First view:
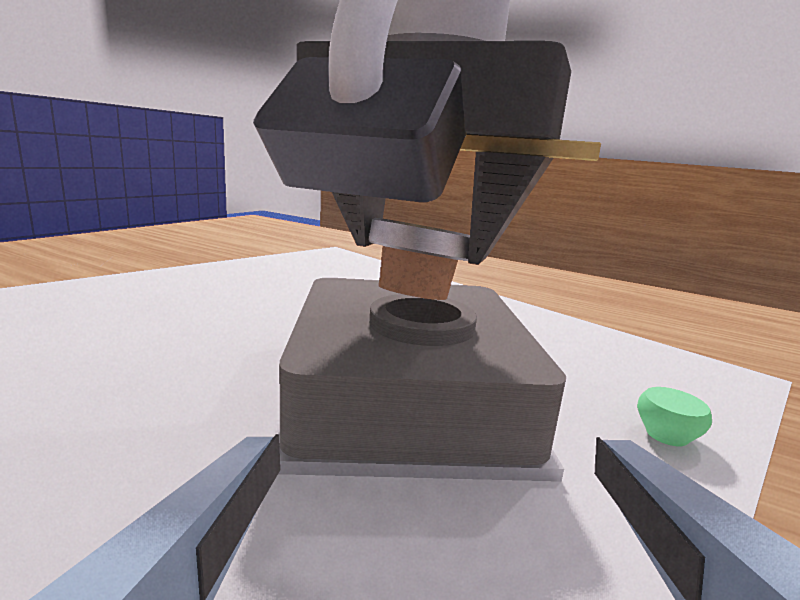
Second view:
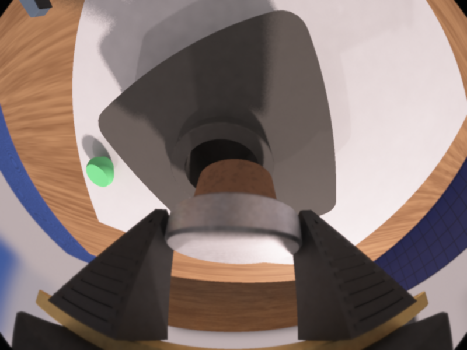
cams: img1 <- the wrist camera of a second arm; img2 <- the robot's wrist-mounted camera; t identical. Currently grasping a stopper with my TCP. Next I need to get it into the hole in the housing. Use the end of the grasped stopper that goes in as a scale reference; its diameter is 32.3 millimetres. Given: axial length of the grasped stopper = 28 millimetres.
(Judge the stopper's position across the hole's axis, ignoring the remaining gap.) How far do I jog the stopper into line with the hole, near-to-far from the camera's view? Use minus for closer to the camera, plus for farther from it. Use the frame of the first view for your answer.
-2.9 mm

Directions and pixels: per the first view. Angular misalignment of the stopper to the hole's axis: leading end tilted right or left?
Left

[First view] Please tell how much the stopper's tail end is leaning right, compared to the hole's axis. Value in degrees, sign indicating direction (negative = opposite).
6

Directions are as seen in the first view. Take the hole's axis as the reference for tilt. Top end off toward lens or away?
away

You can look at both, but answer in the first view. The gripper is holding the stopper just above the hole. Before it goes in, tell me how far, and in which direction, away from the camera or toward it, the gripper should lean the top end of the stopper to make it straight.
10 degrees, toward the camera
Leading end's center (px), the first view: (412, 292)
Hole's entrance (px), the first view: (423, 309)
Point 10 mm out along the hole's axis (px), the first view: (425, 287)
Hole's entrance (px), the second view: (221, 172)
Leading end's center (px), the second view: (235, 184)
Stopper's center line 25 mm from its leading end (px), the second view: (233, 244)
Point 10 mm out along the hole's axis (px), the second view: (220, 188)
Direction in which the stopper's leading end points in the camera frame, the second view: [0.04, -0.78, 0.62]
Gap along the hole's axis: 6.6 mm
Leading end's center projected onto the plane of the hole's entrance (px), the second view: (235, 174)
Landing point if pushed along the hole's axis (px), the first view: (411, 306)

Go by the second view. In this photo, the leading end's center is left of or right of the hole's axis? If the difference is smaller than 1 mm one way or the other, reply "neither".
Right

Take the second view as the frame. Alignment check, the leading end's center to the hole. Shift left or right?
Left
